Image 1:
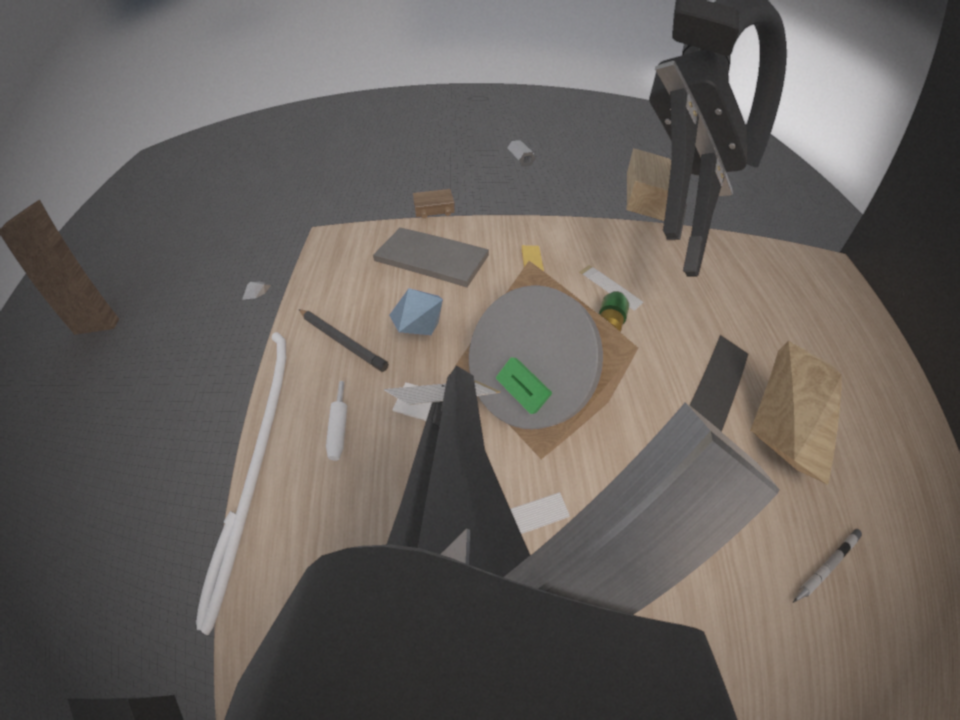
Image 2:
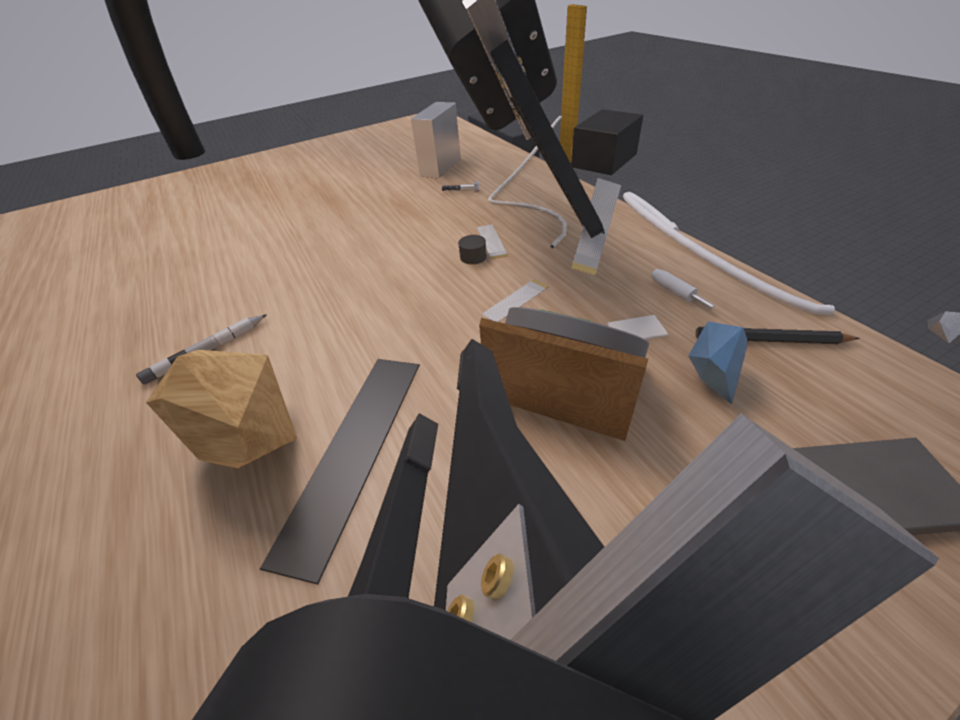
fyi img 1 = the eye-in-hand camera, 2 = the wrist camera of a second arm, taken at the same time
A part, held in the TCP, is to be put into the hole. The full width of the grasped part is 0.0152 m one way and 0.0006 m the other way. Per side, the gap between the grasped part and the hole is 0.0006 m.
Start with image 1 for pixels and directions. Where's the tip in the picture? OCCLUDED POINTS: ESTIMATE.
[488, 386]
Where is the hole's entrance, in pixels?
[521, 385]
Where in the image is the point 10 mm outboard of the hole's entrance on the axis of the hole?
[512, 385]
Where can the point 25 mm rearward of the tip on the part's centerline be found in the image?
[454, 390]
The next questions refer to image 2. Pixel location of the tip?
[583, 271]
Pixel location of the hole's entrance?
[566, 316]
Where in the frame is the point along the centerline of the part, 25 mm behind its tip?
[594, 233]
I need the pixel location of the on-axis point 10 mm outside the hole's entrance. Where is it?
[571, 300]
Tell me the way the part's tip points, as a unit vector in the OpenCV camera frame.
[-0.29, 0.96, -0.04]
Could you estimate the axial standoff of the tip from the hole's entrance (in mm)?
29.1 mm
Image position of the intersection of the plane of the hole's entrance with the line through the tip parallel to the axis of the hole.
[570, 317]
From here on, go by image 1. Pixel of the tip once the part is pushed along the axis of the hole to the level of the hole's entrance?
[516, 385]
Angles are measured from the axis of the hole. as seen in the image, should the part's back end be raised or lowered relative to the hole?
it should be raised.
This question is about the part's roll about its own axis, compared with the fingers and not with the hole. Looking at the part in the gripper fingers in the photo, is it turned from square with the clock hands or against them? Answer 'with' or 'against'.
against
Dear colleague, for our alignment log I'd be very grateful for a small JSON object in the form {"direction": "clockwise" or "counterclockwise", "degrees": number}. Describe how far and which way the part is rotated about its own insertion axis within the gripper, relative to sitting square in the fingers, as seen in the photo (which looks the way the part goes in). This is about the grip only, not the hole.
{"direction": "counterclockwise", "degrees": 21}
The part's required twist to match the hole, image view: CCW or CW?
CW
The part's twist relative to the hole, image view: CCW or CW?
CCW
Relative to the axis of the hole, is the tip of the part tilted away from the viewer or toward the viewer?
Toward
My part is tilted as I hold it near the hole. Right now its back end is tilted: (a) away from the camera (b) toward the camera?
a
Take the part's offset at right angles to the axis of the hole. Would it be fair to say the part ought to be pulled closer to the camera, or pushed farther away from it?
pulled
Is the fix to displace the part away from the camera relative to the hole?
No
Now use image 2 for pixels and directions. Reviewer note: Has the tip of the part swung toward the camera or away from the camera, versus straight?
The tip has swung 5° toward the camera.
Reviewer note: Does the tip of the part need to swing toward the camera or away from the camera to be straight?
The tip needs to swing 5° away from the camera.
